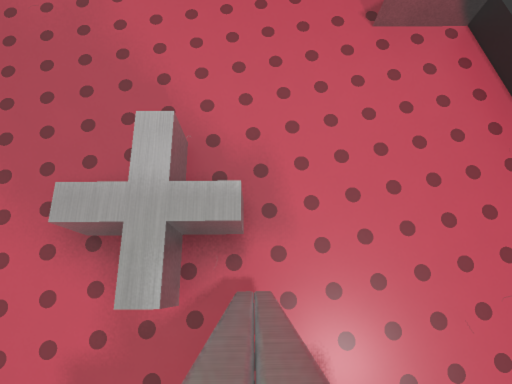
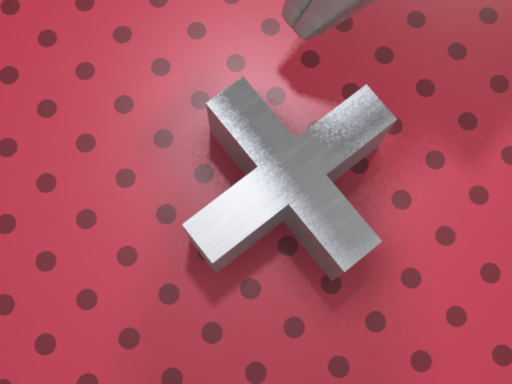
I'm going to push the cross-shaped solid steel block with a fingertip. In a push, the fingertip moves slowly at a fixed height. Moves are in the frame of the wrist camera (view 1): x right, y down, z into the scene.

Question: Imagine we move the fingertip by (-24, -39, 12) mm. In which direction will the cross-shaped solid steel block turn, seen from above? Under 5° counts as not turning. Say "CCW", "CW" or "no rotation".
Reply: CCW

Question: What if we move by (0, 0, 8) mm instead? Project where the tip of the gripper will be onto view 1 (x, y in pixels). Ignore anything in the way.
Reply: (254, 294)

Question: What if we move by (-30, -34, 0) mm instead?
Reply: (172, 208)

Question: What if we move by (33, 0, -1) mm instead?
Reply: (343, 301)
